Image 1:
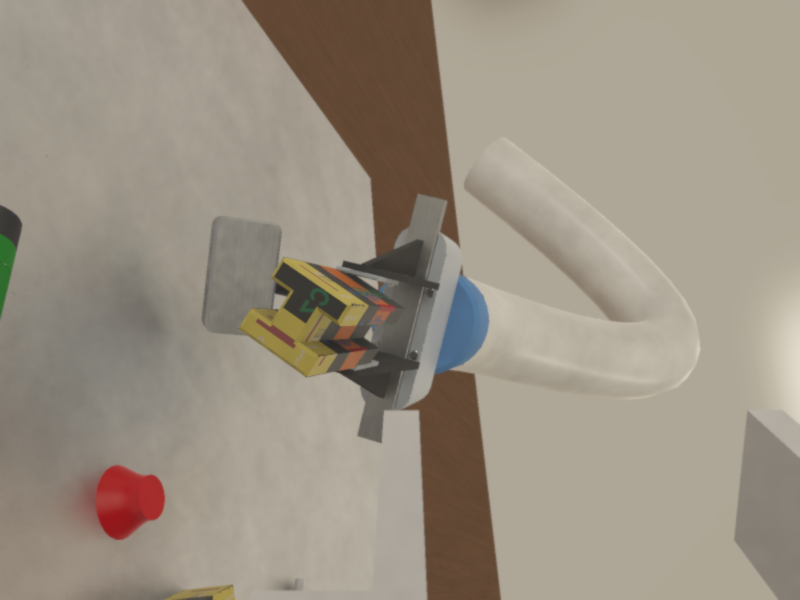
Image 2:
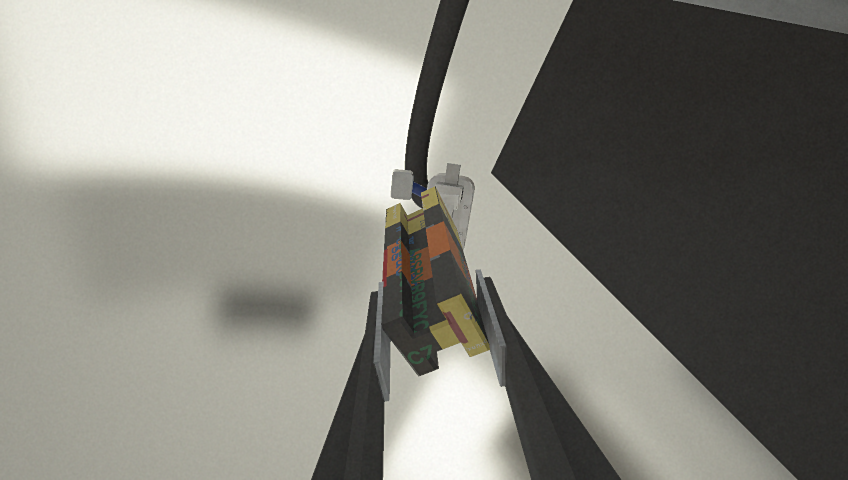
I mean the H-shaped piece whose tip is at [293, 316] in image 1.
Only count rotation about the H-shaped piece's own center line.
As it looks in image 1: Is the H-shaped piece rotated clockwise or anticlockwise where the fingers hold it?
Clockwise
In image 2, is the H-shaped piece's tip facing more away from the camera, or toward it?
Away
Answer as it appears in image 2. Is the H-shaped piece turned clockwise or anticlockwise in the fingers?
Anticlockwise
